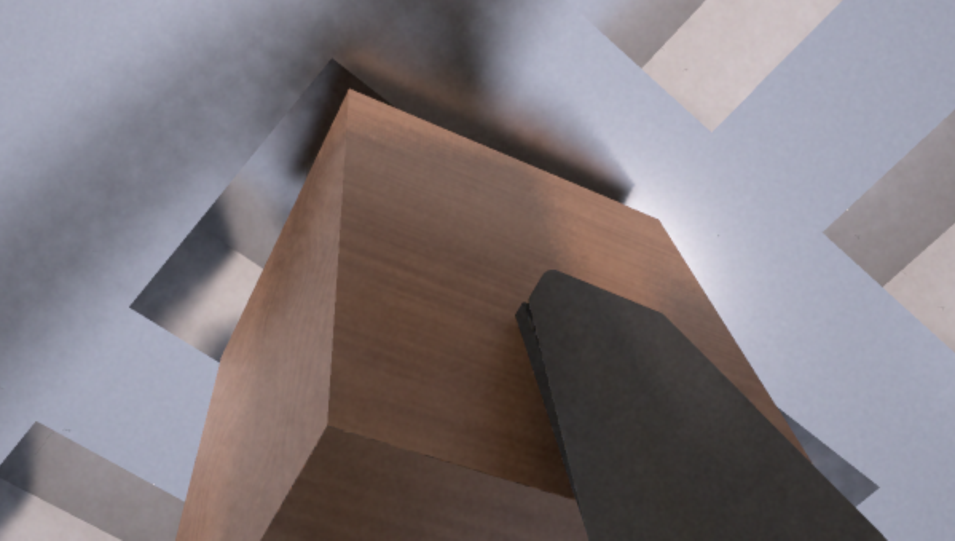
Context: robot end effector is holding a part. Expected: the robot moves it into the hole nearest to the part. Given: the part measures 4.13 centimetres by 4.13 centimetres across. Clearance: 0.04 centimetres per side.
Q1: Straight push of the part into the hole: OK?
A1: Not yet. Tilt the part's rear end 7° toward the camera, pivoting on its leading end. Turn it 15° clockwise, as seen from its rear end. Shift the part 9 mm left. Then push it straight in.
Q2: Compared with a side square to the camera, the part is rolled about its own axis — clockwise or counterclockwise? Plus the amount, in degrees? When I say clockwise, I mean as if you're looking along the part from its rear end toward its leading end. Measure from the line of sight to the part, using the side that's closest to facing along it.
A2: 32° clockwise
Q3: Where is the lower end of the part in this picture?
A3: (433, 289)
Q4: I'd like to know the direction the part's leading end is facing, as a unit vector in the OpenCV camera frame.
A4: [-0.06, -0.45, 0.89]
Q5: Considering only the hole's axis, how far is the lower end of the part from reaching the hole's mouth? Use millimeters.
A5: 3 mm
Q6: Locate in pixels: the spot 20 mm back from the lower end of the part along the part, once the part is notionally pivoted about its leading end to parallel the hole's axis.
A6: (449, 391)
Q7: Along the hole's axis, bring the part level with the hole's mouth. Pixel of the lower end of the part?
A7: (431, 276)
